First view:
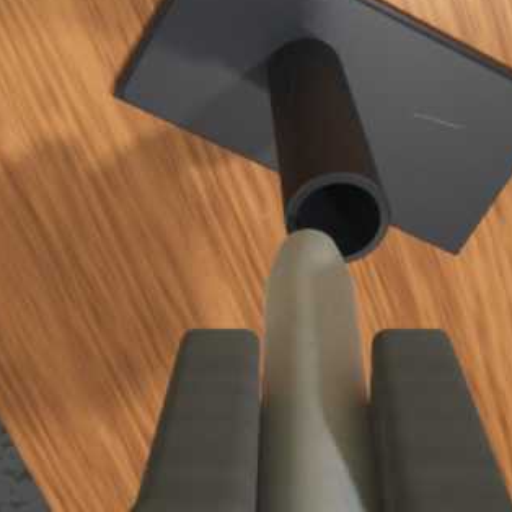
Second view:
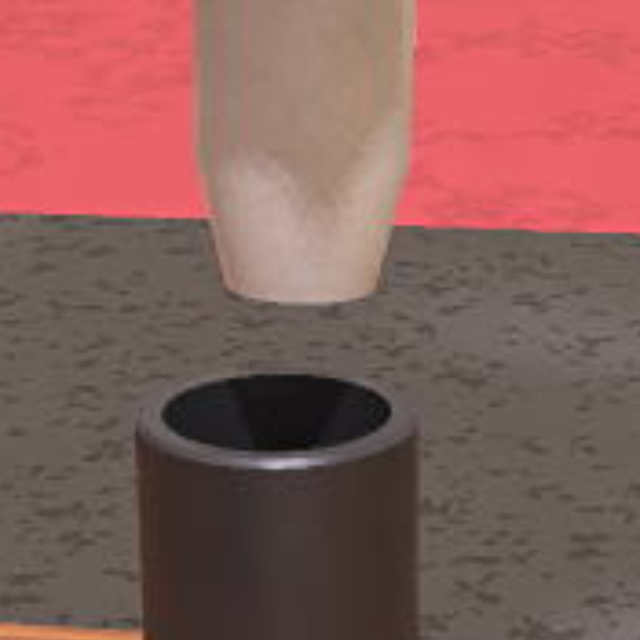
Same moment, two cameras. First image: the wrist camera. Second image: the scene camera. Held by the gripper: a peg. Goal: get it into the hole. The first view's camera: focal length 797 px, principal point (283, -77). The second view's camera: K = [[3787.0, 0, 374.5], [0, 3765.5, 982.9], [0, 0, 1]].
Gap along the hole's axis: 0.65 cm
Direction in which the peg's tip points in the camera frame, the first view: [0.00, -0.27, 0.96]
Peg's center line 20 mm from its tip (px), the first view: (312, 352)
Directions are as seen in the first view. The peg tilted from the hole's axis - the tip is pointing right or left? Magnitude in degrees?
4 degrees right
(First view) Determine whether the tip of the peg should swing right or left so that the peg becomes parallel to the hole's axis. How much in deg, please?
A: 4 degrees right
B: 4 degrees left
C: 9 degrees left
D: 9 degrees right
B
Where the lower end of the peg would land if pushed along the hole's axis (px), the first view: (304, 229)
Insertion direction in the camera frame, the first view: [-0.07, -0.26, 0.96]
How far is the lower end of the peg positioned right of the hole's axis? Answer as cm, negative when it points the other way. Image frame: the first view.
-0.59
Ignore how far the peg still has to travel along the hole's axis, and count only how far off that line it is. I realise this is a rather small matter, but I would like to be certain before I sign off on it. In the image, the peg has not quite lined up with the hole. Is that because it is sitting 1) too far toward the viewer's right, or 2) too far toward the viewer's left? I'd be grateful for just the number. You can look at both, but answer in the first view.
2
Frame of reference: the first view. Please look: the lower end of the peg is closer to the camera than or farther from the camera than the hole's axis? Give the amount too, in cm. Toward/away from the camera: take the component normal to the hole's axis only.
0.03 cm farther
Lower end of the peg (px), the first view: (307, 254)
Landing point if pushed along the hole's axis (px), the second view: (302, 381)
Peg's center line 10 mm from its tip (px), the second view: (302, 128)
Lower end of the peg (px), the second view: (300, 285)
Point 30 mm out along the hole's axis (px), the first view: (369, 361)
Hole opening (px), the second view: (276, 412)
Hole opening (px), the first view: (338, 220)
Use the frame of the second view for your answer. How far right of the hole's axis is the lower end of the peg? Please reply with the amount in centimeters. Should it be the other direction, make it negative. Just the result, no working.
0.17
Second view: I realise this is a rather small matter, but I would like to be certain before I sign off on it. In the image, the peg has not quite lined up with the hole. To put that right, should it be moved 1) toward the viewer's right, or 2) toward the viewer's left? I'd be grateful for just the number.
2
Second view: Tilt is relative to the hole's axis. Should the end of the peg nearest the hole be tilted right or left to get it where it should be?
right
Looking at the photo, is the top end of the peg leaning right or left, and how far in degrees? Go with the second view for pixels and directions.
Right, 2°
